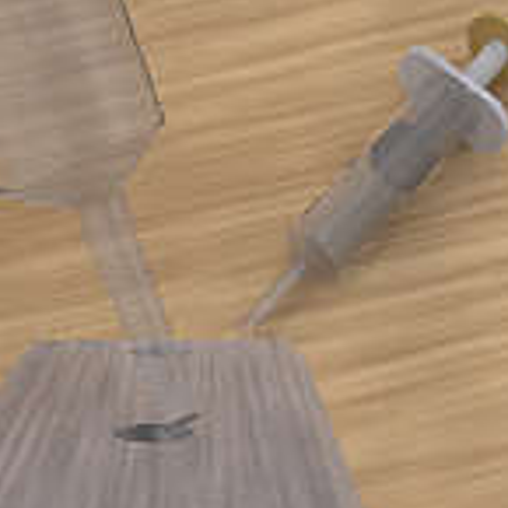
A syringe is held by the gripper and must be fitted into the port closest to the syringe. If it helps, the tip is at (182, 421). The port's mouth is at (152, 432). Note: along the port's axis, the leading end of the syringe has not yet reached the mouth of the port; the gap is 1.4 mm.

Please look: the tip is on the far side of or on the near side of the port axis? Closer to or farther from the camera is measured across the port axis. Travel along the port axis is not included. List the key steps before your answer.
Tip at (182, 421), port at (152, 432)
Gap along the axis ≈ 1.4 mm
Pushed straight in, it lands at (182, 439)
Its miss has a component of 7.2 px to the near side
Scale that way ≈ 2.97 px/mm
Offset = 7.2 / 2.97 = 2.4 mm
So: near side
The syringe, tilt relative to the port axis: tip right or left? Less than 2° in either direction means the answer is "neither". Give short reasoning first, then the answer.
Tip at (182, 421)
20 mm back along its center line: (80, 156)
If it were straight, that would be at (181, 135)
The difference has a component of 100.9 px left
At about 14.15 px/mm, that's 100.9 / 14.15 = 7.1 mm
Its tail end leans asin(7.1 / 20) = 21° that way, so its tip points right
So: right
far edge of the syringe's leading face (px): (182, 416)
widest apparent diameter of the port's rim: 80 px
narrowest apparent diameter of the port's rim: 18 px
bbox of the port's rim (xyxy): [112, 423, 192, 442]
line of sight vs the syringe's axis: 78°
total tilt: 21°
